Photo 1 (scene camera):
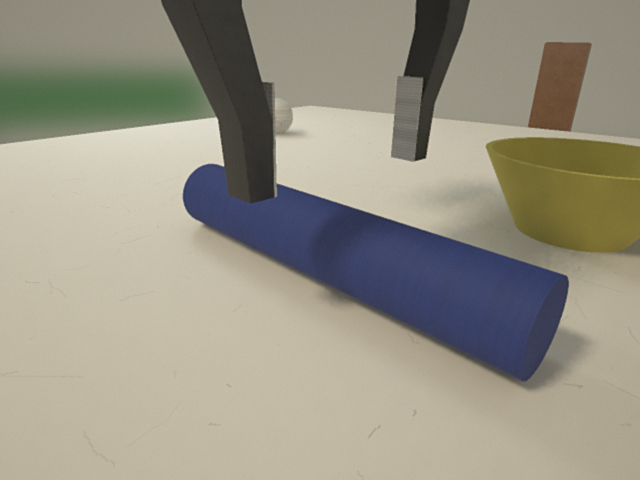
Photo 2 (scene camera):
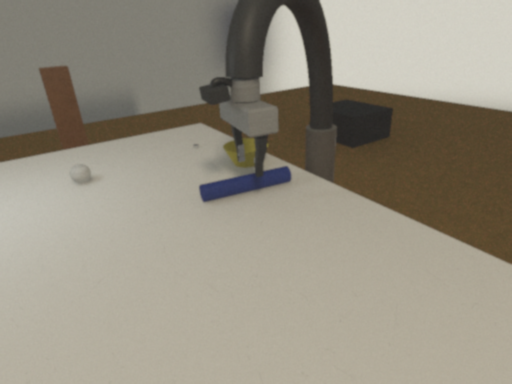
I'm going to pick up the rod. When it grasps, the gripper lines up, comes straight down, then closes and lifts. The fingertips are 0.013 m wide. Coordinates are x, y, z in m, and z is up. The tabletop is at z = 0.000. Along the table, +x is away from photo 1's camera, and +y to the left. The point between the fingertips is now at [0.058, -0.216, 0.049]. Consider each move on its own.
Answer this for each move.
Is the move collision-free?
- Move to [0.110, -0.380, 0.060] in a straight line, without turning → Yes
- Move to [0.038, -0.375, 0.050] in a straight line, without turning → Yes
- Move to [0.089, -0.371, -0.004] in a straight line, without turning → No
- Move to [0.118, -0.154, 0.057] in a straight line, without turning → Yes
